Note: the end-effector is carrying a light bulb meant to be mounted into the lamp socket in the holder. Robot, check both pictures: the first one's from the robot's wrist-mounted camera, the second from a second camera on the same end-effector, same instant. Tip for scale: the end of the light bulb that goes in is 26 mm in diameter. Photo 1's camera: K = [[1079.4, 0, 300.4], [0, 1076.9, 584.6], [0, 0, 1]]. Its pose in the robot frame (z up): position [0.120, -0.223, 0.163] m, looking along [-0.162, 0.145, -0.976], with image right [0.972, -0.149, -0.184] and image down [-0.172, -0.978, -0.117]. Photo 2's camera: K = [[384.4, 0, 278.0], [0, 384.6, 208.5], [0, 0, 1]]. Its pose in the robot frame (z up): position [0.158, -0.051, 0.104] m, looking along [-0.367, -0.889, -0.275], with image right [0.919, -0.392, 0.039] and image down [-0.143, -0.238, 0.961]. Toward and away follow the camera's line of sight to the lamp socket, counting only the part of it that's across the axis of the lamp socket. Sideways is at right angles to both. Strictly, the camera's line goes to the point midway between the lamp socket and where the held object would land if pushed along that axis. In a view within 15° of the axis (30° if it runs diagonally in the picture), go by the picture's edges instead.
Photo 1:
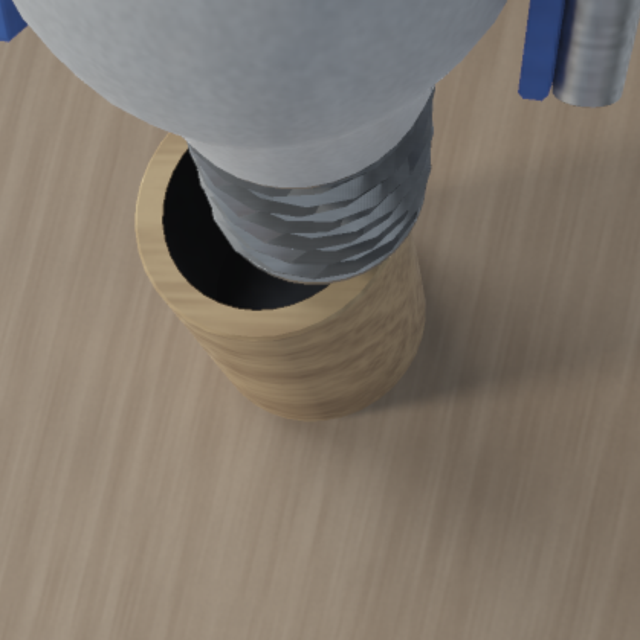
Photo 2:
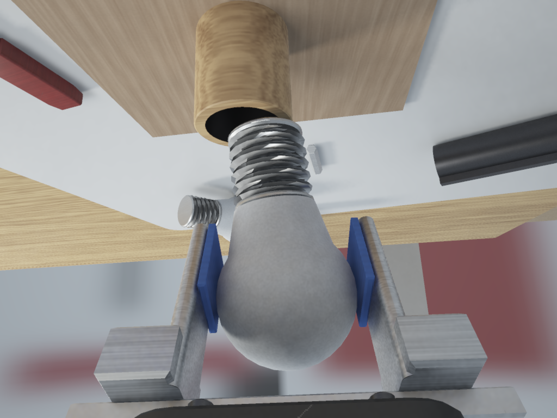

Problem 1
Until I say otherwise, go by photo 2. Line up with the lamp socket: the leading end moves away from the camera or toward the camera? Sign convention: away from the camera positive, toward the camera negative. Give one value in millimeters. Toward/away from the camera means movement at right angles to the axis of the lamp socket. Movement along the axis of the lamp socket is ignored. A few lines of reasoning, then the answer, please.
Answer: Photo 2: leading end at [265, 135], lamp socket at [244, 127]
Photo 1: leading end at [319, 183], lamp socket at [265, 206]
Let g be the gap along the axis, d the offset away from photo 2's camera, and s the offset to the right in photo 2
s ≈ 7.1 mm
In photo 2 it looks 2.6 mm out along the axis: 0.88 g + 0.47 d - 0.01 s = 2.6
In photo 1 it looks -0.5 mm out along the axis: 0.48 g - 0.66 d - 0.57 s = -0.5
Solving: g = 4.3 mm, d = -2.3 mm
So: +2.3

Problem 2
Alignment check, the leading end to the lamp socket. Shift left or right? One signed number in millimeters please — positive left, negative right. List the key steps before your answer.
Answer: Leading end at [265, 135], lamp socket at [244, 127]
Gap along the axis ≈ 4.3 mm
Pushed straight in, it lands at [264, 123]
Its miss has a component of 20.7 px right
Scale that way ≈ 2.93 px/mm
Offset = 20.7 / 2.93 = 7.1 mm
So: +7.1

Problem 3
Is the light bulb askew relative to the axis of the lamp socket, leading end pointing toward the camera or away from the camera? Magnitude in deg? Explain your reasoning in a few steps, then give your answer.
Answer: If it were straight, the light bulb would be seen about 63° from end-on
It's seen about 63° from end-on
Its back end leans 63 - 63 = 0°
So: 0 degrees

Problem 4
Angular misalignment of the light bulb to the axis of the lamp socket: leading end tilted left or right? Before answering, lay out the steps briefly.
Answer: Leading end at [265, 135]
50 mm back along its center line: [285, 285]
If it were straight, that would be at [270, 286]
The difference has a component of 15.1 px right
At about 3.32 px/mm, that's 15.1 / 3.32 = 4.5 mm
Its back end leans asin(4.5 / 50) = 5° that way, so its leading end points left
So: Left
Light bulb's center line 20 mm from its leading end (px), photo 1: [303, 89]
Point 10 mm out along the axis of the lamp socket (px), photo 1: [246, 166]
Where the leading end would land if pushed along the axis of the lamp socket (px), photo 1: [325, 200]

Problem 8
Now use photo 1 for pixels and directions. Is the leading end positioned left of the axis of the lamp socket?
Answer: No

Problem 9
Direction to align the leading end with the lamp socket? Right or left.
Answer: Left

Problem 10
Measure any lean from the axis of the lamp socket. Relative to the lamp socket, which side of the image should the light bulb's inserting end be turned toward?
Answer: Right

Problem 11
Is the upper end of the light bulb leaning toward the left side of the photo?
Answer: No

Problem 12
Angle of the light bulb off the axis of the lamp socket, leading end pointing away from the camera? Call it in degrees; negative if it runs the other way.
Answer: +3

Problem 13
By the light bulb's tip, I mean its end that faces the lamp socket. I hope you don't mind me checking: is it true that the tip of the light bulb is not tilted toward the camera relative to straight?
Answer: Yes
